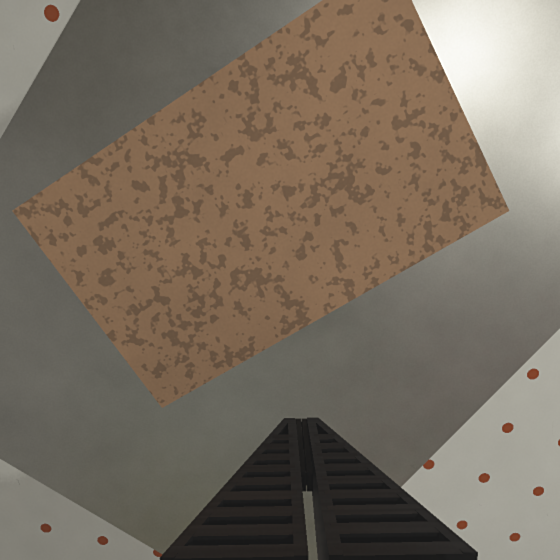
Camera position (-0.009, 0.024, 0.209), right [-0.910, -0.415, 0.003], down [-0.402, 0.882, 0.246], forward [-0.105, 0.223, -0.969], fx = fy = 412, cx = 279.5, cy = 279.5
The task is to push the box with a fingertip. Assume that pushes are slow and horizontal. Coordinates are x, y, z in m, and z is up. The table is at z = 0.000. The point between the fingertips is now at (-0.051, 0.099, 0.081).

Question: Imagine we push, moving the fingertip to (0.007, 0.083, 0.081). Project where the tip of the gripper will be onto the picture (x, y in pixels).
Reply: (160, 321)

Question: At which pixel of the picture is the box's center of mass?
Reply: (265, 201)

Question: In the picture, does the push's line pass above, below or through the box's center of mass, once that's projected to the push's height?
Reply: Below it

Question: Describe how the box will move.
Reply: It slides, and turns clockwise by about 20° (seen from above).

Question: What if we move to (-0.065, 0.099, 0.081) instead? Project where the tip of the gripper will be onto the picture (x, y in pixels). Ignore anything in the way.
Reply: (335, 439)

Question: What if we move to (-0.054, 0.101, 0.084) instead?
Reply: (304, 438)

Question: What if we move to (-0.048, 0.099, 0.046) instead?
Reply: (290, 374)

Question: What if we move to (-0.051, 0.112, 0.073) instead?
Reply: (284, 441)

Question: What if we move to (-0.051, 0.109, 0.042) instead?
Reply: (286, 393)
